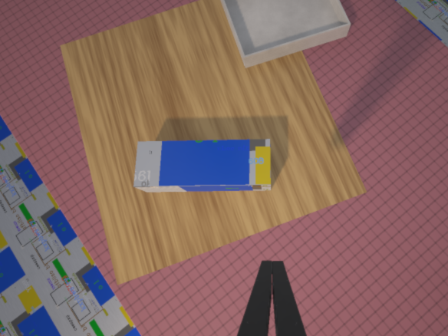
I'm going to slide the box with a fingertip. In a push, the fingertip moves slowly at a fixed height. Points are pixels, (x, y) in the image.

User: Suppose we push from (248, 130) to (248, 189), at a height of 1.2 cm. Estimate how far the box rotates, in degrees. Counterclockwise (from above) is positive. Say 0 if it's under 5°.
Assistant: -40
